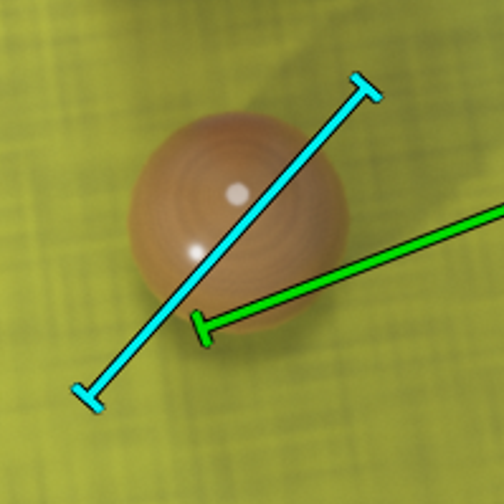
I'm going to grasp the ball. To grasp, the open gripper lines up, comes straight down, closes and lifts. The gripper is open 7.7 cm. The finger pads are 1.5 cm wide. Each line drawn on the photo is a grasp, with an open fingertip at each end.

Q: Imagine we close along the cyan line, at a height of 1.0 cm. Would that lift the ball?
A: Yes
